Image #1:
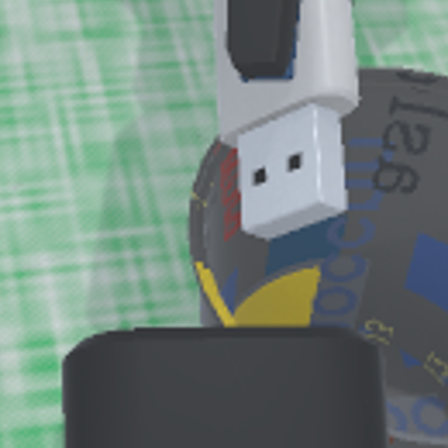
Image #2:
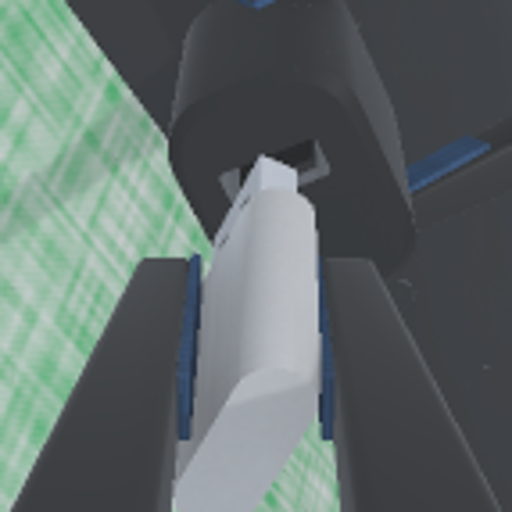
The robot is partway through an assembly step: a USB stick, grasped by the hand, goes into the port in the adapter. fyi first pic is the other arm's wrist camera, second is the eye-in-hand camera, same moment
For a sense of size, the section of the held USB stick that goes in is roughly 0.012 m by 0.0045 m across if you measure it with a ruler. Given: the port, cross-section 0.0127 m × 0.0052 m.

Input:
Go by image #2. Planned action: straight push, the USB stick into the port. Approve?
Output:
Not yet. Roll the USB stick 40° clockwise, as seen from its rear end. Shift the USB stick 2.2 mm right and 3.9 mm away from the camera. Then slide it straight in.
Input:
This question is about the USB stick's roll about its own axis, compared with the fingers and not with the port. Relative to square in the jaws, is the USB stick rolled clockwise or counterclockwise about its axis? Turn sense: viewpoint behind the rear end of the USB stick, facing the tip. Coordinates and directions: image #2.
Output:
clockwise
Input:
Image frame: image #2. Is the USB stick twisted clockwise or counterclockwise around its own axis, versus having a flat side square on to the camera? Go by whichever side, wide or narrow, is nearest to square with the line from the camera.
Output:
clockwise
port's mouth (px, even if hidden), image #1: [260, 353]
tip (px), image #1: [293, 221]
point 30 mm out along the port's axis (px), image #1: [248, 98]
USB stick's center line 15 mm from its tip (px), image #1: [286, 99]
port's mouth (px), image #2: [274, 174]
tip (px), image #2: [255, 205]
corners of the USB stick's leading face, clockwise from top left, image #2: [260, 153], [298, 169], [249, 256], [213, 240]
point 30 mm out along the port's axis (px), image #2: [274, 310]
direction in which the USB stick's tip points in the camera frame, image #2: [0.00, -0.41, 0.91]
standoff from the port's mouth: 15.1 mm
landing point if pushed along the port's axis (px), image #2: [257, 145]
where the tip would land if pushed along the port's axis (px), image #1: [301, 353]
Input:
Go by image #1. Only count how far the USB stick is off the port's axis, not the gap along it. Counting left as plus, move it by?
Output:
4.3 mm
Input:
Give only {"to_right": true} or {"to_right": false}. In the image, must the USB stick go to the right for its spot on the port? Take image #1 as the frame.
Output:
{"to_right": false}
